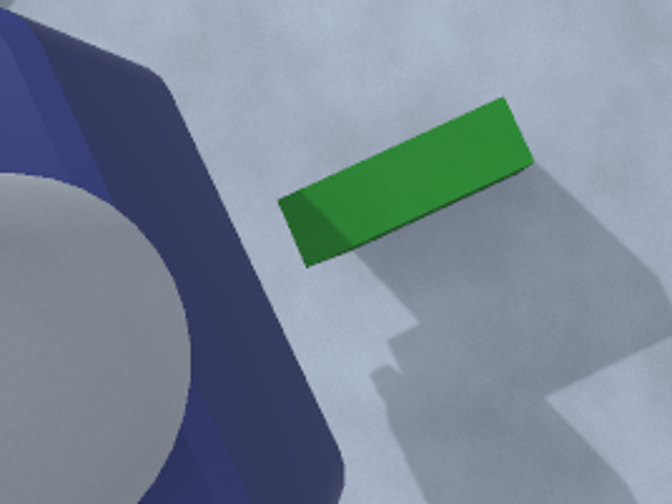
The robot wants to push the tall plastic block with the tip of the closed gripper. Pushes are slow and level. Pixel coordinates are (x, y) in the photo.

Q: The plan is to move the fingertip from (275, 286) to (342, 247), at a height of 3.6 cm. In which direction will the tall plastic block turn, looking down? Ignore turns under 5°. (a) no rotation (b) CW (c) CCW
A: a
